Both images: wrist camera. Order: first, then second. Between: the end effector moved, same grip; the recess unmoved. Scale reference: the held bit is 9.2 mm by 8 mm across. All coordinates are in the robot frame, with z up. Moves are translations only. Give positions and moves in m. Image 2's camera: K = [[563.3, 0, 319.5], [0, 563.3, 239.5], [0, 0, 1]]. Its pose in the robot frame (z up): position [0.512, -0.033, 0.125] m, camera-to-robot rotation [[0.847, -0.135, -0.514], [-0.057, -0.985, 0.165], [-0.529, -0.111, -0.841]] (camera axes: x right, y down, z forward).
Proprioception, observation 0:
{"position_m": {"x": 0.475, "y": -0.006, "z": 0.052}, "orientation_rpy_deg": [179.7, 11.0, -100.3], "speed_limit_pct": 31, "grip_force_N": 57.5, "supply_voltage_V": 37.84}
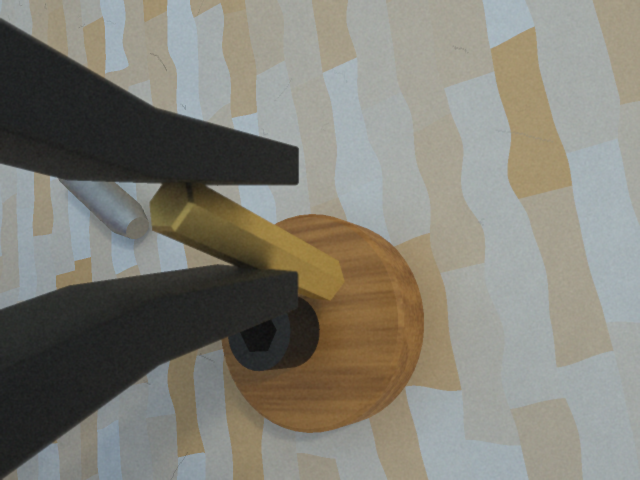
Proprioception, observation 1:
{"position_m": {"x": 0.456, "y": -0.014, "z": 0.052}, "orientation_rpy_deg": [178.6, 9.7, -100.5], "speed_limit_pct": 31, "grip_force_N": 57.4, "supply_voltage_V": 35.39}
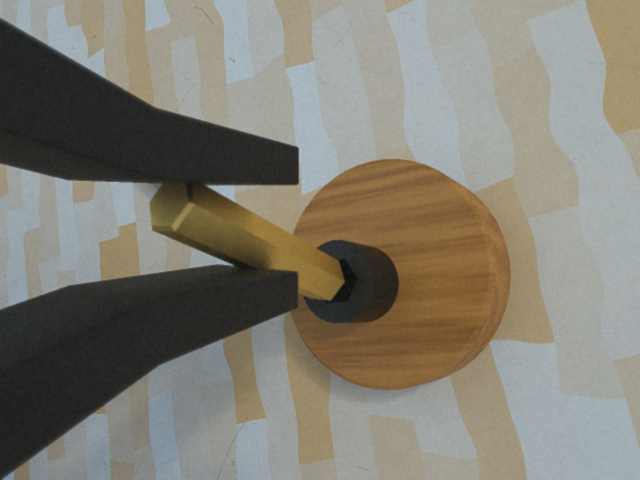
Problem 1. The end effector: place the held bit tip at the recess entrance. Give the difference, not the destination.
{"x": 0.000, "y": 0.000, "z": -0.004}
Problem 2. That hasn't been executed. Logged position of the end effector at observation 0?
{"x": 0.475, "y": -0.006, "z": 0.052}
